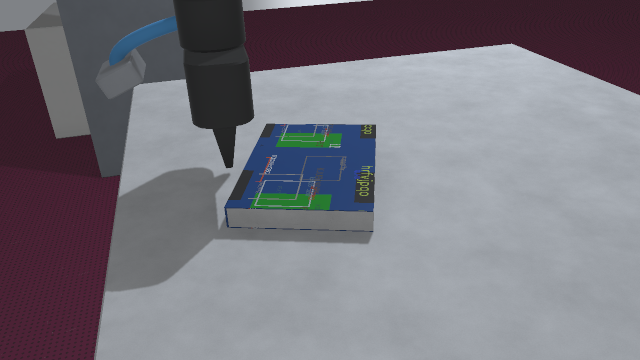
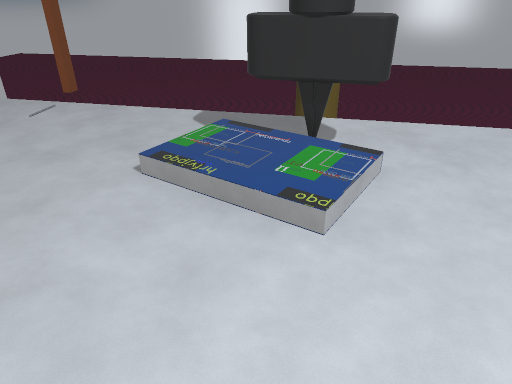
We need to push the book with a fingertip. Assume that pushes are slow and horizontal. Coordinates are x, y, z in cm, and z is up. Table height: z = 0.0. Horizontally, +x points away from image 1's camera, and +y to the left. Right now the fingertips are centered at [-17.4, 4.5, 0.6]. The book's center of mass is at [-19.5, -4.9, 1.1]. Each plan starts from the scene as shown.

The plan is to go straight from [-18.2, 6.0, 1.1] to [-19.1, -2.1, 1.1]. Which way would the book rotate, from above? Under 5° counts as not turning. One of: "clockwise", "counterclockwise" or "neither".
neither

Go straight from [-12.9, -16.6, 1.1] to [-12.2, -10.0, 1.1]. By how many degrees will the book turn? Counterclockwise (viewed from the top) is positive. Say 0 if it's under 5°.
11

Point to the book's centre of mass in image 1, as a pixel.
[311, 169]

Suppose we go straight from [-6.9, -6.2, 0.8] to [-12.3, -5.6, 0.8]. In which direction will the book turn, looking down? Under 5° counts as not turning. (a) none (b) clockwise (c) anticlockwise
a

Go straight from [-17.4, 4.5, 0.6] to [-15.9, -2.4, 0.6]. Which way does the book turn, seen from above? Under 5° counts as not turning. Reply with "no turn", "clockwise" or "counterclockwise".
clockwise

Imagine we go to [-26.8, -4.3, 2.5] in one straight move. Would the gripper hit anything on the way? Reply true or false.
true
